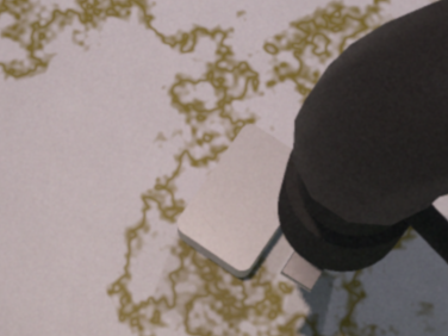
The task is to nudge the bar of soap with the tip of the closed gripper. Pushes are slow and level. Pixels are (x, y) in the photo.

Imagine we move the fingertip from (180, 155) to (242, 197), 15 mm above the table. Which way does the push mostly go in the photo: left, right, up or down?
right

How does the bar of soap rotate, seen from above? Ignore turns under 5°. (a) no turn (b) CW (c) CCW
a
